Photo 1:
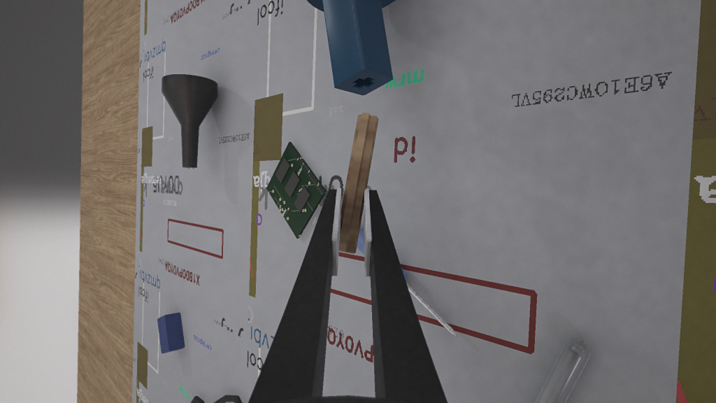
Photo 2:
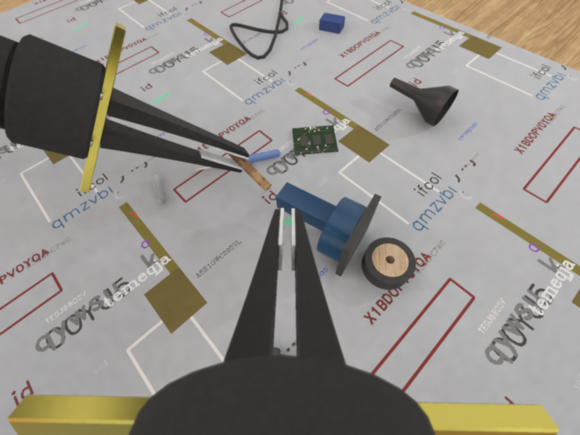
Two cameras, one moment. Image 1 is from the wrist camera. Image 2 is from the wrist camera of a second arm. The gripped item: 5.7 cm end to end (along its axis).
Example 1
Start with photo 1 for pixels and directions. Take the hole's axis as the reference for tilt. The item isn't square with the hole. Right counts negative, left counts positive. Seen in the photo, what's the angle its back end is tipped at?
17.8°
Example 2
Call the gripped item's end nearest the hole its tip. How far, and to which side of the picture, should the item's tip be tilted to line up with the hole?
17.8° to the left
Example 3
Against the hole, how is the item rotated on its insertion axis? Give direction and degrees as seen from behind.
Clockwise 27.7°
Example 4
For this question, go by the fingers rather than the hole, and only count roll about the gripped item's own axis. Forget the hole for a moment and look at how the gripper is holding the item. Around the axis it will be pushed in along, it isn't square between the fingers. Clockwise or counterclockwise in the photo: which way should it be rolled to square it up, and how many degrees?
clockwise, 19.0 degrees
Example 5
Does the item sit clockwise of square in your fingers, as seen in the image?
No
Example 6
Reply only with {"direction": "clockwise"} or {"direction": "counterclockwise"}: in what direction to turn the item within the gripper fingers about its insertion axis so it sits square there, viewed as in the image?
{"direction": "clockwise"}
